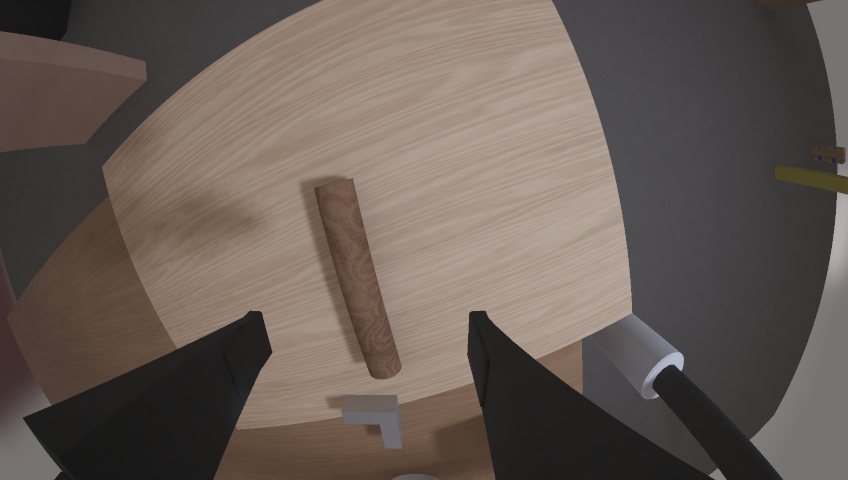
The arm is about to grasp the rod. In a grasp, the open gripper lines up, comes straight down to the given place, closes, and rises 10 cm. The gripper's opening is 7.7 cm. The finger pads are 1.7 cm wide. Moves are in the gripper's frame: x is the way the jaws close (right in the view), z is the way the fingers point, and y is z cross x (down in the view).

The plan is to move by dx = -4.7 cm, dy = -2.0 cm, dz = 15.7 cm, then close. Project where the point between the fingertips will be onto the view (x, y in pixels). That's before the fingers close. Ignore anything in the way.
[336, 214]

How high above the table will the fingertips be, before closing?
2.6 cm

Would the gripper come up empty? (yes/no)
yes

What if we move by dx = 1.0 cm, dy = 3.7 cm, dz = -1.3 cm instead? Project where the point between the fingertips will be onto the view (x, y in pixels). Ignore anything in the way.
[393, 430]

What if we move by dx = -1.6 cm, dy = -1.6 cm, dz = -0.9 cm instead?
[305, 307]
